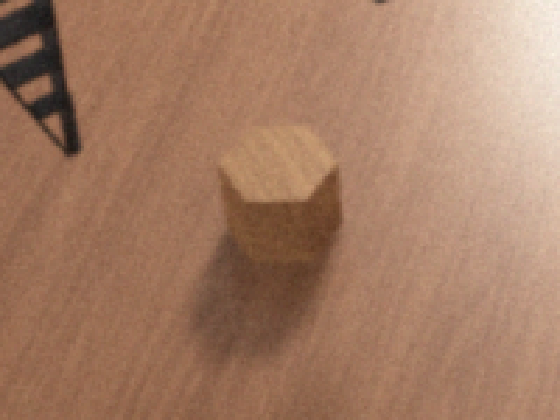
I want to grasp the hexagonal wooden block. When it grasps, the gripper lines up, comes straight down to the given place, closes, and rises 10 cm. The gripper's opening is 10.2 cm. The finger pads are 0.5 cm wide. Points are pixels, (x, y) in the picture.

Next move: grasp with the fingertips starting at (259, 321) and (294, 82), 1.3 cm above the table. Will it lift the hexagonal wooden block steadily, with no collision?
Yes.
